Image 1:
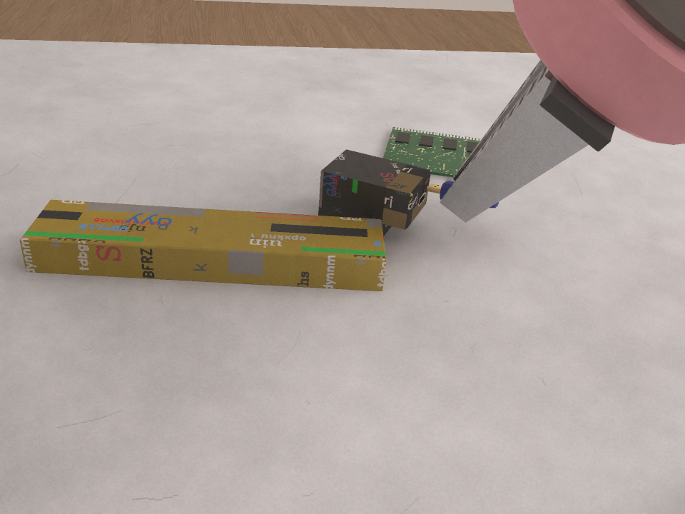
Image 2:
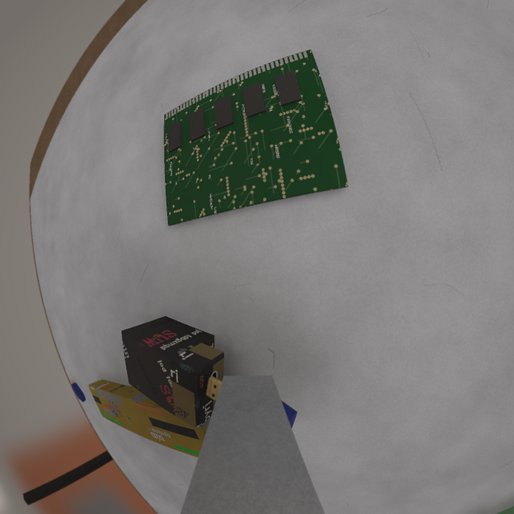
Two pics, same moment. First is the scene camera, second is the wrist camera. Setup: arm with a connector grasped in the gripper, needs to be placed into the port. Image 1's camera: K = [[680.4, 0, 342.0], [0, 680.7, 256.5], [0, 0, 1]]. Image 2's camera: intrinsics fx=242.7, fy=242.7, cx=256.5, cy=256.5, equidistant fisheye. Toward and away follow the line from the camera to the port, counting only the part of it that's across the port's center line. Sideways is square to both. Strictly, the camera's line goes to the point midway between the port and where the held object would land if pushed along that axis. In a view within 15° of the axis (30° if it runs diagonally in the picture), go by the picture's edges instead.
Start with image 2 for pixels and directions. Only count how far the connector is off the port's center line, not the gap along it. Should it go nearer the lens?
No

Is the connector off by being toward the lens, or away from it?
Toward the lens, 5.6 mm.

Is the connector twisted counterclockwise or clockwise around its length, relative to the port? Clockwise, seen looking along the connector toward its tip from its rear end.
clockwise

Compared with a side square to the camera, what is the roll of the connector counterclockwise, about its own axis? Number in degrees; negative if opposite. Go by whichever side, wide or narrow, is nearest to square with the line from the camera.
34.8

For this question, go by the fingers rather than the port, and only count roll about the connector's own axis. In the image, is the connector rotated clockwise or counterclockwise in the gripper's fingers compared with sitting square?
clockwise

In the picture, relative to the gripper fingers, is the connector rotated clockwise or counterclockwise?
It's rotated clockwise.

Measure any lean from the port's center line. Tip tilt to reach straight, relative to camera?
2.1° toward the camera.

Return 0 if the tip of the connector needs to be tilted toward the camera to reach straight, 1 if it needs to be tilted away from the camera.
0

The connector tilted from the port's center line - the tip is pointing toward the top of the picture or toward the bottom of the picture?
up

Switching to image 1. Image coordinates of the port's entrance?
(421, 199)

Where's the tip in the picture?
(428, 187)

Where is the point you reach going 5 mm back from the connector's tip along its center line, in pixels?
(439, 189)

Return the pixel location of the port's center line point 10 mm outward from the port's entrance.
(443, 204)

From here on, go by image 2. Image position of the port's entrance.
(213, 382)

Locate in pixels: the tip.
(209, 385)

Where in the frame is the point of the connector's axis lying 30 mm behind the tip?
(287, 423)

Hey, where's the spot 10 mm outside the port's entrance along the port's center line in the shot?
(236, 392)

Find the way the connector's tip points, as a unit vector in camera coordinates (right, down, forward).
[-0.85, -0.16, 0.50]

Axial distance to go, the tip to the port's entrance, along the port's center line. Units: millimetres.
1.8 mm

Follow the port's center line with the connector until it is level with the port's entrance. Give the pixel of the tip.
(204, 383)

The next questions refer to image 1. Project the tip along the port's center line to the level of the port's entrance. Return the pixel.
(425, 186)
